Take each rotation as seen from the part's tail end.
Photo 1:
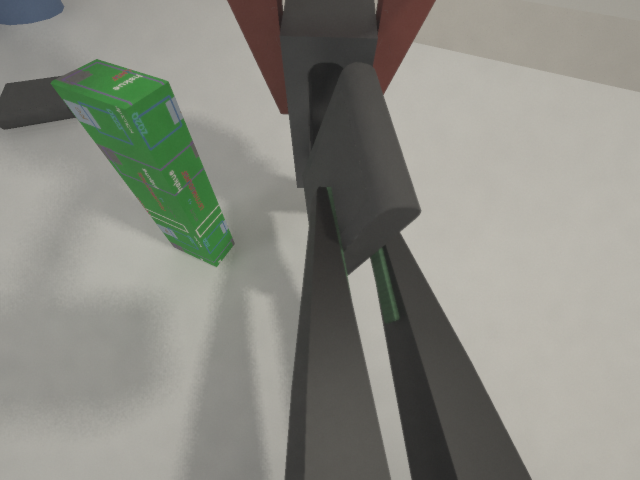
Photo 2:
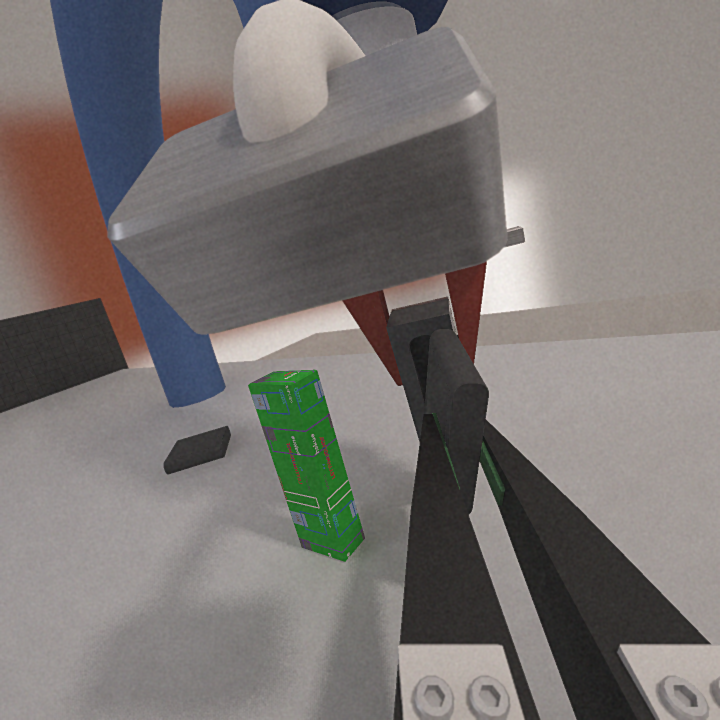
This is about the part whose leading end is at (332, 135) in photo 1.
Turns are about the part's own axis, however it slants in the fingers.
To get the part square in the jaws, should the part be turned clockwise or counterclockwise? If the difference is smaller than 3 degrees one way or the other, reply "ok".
ok
